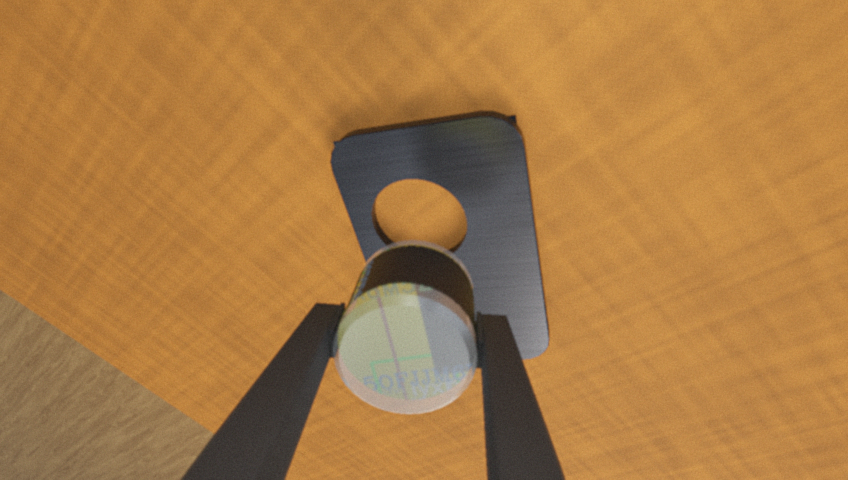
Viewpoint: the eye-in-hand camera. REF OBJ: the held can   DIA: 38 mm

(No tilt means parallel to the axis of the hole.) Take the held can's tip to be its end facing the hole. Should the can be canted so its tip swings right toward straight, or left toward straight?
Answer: Right
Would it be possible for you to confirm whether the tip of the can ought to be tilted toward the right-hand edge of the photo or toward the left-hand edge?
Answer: It ought to be tilted toward the right-hand edge.
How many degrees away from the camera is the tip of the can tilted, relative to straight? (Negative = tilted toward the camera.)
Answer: 14.6°
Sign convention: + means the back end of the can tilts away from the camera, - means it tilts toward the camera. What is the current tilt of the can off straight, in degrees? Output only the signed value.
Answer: -14.6
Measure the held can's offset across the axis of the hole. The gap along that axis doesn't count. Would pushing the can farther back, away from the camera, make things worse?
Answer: No
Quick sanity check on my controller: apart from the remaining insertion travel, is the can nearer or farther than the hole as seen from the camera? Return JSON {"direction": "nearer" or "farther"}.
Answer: {"direction": "nearer"}
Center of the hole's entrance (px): [418, 222]
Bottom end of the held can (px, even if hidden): [415, 290]
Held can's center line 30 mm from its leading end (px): [406, 343]
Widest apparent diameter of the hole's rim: 98 px
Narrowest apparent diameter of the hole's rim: 79 px
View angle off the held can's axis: 29.4 degrees
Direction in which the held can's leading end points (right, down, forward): [0.07, -0.39, 0.92]
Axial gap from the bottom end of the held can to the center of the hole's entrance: 41 mm
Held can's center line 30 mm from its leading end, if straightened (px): [392, 360]
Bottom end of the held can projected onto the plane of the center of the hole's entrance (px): [438, 222]
